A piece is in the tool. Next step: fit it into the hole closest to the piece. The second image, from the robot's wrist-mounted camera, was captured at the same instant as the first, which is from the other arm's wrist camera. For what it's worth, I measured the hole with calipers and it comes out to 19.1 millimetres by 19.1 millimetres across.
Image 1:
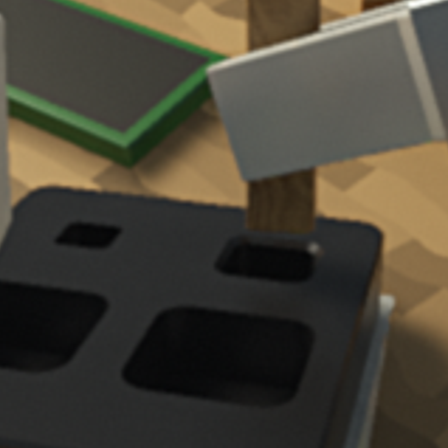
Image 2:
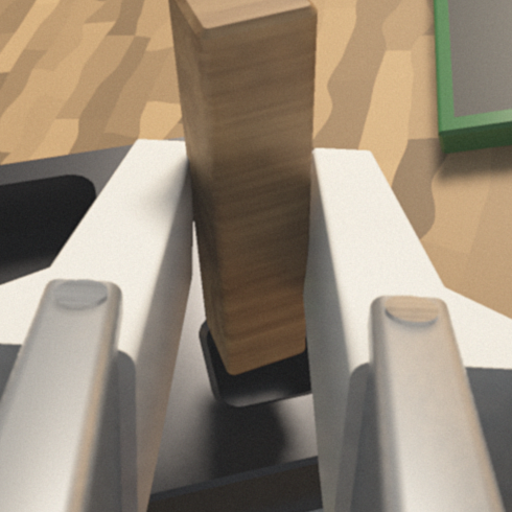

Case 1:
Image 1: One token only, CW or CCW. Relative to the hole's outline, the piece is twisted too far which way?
CCW
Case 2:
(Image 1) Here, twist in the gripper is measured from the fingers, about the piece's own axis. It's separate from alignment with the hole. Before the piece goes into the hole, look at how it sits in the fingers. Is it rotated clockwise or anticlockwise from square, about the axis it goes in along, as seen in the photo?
It's rotated anticlockwise from square.
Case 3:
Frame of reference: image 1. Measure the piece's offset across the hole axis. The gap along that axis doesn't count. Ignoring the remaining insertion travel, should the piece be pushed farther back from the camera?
Yes.
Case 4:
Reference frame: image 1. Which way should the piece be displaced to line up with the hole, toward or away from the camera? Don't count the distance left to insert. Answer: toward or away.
away
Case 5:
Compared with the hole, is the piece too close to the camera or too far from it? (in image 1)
Too close
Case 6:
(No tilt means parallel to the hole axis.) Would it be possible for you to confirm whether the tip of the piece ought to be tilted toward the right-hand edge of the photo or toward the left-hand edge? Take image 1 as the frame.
It ought to be tilted toward the left-hand edge.
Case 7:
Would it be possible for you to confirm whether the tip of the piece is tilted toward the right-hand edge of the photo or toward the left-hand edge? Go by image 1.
It is tilted toward the right-hand edge.
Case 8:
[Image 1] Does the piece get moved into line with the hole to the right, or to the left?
left
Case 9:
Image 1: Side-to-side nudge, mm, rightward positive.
-2.5 mm
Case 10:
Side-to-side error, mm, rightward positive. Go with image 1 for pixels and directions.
2.5 mm
